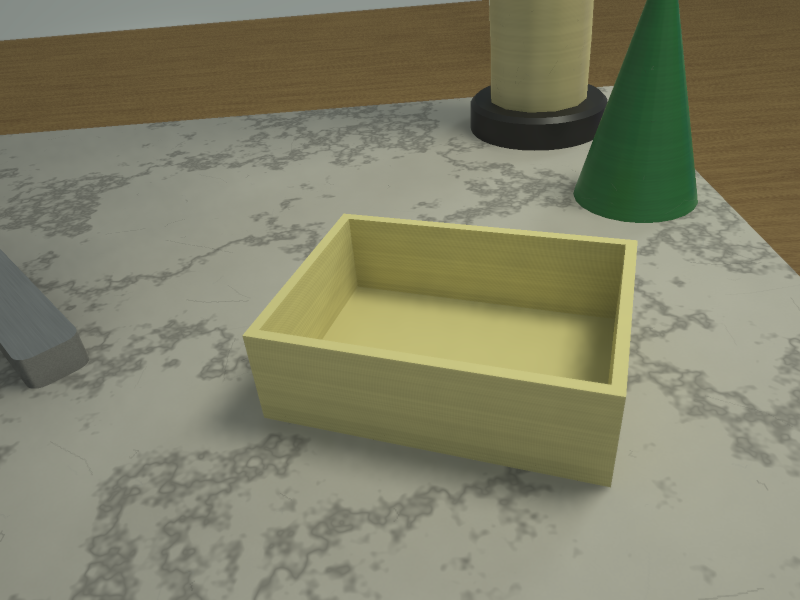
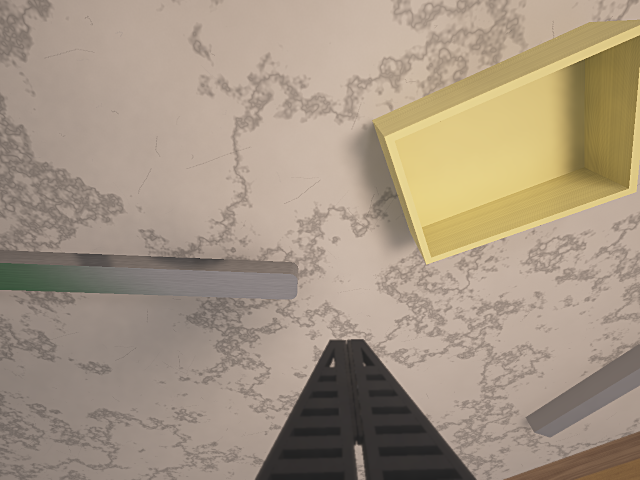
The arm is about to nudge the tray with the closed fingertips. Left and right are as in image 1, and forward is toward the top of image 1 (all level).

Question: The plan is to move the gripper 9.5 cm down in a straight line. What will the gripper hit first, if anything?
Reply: Nothing
